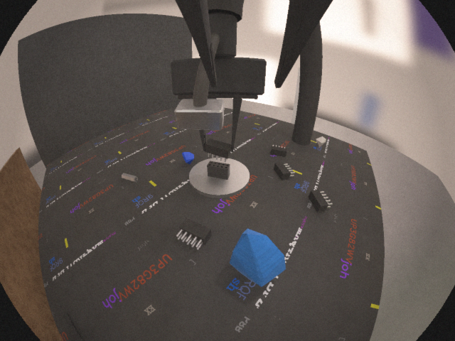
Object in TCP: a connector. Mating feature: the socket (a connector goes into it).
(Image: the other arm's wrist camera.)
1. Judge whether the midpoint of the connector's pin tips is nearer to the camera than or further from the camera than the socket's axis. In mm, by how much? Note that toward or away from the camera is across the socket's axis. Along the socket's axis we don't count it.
Hard to tell from this view: probably between 15.0 mm nearer and 1.0 mm nearer. A closer look or another angle would help.
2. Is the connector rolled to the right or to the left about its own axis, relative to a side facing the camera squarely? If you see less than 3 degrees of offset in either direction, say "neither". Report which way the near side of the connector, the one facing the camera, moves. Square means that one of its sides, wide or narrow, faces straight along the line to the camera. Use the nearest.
Left
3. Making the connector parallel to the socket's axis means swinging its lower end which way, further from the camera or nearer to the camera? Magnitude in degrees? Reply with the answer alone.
Nearer, 14 degrees
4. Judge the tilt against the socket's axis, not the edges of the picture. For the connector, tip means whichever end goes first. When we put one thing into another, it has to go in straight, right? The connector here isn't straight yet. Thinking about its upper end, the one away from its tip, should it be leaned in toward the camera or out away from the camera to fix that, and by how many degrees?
Out away from the camera, 14 degrees.
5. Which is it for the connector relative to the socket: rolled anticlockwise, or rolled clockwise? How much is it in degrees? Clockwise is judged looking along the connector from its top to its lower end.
Clockwise, 2 degrees
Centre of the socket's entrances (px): (218, 164)
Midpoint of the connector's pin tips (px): (217, 157)
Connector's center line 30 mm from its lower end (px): (218, 145)
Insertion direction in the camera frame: [-0.02, 0.81, 0.58]
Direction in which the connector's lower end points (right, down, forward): [-0.11, 0.65, 0.75]
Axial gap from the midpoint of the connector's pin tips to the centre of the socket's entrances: 18.9 mm
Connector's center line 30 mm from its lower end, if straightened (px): (217, 142)
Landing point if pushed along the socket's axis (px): (217, 166)
